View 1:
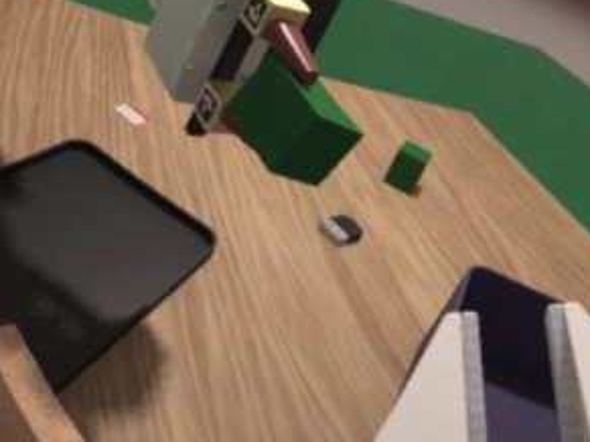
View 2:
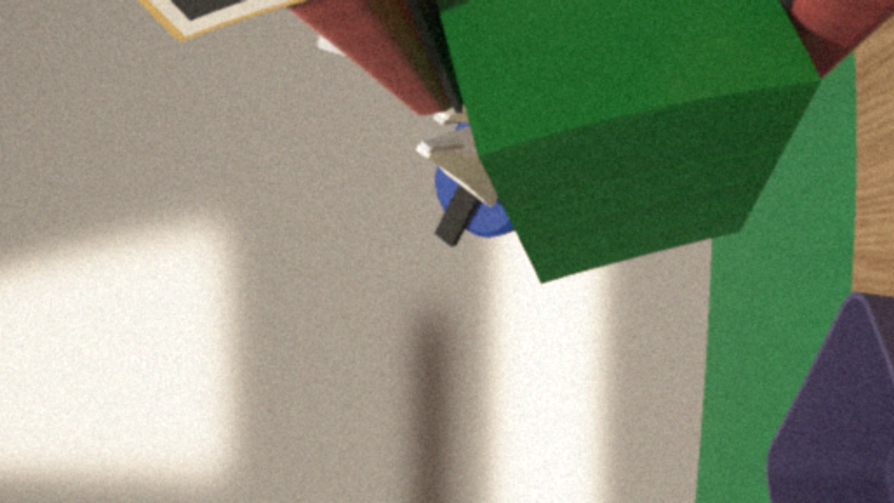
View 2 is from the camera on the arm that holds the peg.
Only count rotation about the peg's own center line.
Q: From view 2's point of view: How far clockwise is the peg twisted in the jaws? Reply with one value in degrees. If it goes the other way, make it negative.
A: -15
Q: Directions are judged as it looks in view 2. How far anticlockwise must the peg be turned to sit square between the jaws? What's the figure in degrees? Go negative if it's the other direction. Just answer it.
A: -15
